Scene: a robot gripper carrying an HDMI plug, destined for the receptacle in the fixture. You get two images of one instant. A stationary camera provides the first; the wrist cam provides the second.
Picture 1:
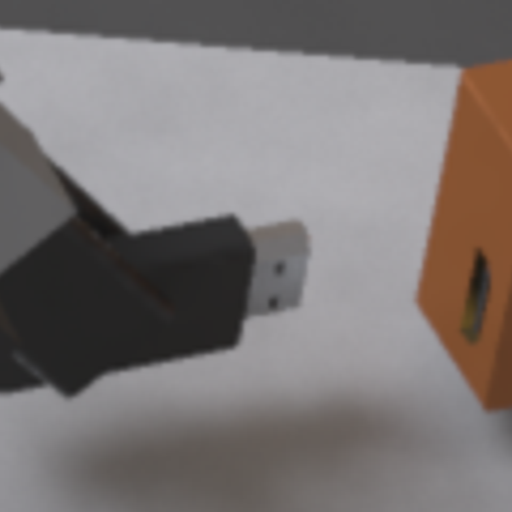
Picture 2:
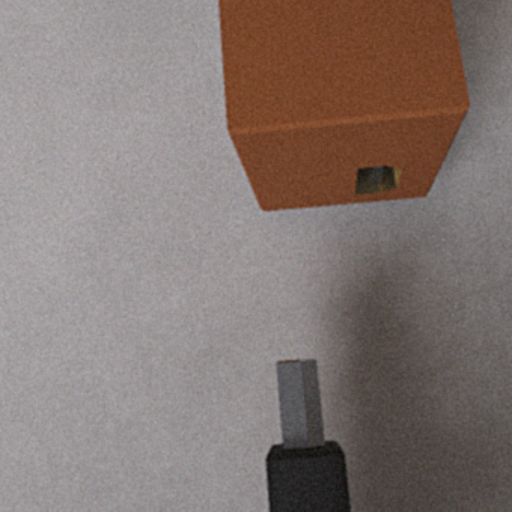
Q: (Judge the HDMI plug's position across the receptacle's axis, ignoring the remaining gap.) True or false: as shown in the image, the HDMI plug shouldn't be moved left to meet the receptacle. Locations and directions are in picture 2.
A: True

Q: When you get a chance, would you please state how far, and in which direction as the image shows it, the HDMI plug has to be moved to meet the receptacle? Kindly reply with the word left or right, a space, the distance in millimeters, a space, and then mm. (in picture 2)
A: right 12 mm

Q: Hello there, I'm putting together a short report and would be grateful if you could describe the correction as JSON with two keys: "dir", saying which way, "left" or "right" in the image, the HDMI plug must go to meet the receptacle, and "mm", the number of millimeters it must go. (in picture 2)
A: {"dir": "right", "mm": 12}
